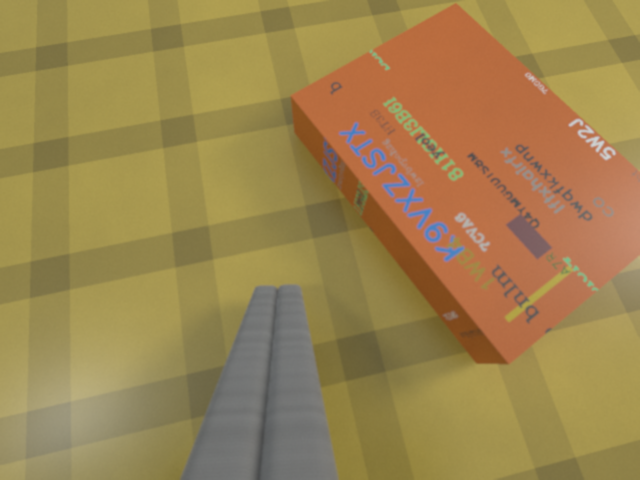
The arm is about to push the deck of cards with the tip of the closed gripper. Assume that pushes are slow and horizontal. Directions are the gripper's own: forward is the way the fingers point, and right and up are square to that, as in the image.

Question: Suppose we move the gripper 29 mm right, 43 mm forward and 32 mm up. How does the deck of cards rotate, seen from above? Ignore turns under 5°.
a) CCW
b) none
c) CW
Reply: c
